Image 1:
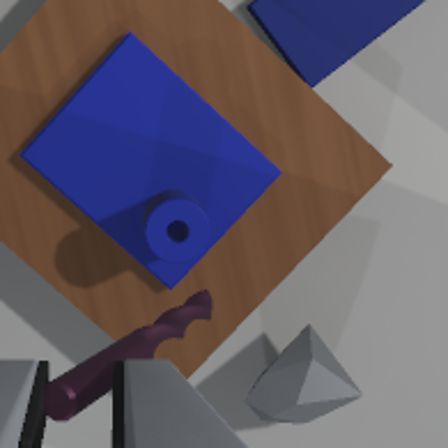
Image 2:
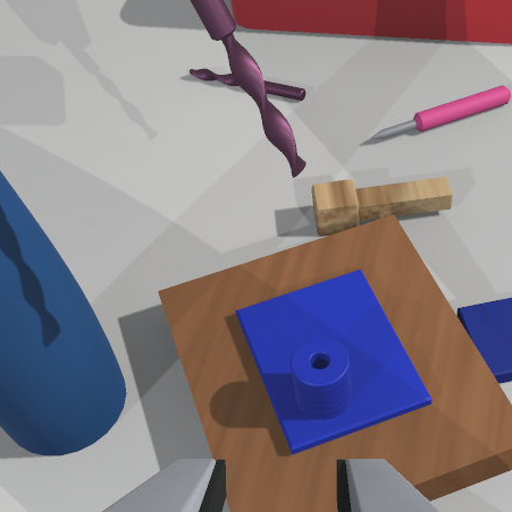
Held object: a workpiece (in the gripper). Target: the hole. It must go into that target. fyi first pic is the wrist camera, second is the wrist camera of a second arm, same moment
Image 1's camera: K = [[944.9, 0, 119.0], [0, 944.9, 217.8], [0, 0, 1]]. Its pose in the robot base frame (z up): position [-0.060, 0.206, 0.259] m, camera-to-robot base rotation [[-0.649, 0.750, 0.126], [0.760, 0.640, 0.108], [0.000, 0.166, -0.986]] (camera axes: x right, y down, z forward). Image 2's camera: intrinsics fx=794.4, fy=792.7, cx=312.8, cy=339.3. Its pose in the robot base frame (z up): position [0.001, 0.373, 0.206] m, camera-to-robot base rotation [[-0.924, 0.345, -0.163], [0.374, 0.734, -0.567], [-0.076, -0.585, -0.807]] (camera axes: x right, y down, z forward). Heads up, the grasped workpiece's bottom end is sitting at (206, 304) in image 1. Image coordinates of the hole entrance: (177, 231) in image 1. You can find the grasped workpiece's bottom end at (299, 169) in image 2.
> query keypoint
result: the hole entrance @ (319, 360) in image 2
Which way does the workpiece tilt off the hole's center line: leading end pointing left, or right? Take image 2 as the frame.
right

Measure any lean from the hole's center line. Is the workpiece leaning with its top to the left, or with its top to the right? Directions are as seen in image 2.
Top to the left

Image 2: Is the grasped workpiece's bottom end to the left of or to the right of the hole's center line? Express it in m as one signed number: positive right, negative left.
0.001

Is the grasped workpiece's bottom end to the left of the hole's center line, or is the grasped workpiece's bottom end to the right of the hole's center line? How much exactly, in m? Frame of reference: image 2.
0.001 m right

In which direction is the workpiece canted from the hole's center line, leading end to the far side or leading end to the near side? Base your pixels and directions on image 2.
near side

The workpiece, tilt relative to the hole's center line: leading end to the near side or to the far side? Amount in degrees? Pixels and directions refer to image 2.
15° to the near side

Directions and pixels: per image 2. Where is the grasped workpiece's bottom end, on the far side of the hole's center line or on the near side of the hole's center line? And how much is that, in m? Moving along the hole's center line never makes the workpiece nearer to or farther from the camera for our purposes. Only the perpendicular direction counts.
0.001 m to the near side

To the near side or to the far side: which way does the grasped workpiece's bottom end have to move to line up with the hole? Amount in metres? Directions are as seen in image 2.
0.001 m to the far side
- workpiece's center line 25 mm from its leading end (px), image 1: (155, 337)
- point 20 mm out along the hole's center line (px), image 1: (182, 246)
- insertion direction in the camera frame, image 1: [0.00, -0.17, 0.99]
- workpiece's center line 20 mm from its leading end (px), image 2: (255, 89)
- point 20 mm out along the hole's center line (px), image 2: (314, 319)
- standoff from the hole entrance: 0.074 m
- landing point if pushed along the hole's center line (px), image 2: (322, 361)
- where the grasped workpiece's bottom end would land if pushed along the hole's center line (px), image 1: (180, 232)
